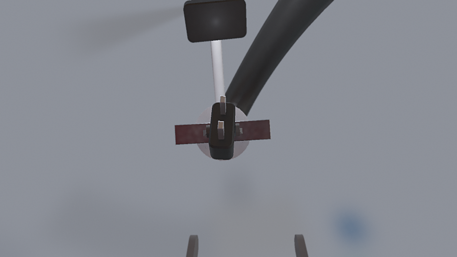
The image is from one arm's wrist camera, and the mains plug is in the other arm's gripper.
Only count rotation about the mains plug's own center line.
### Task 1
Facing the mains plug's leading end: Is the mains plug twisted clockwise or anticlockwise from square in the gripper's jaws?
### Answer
Clockwise
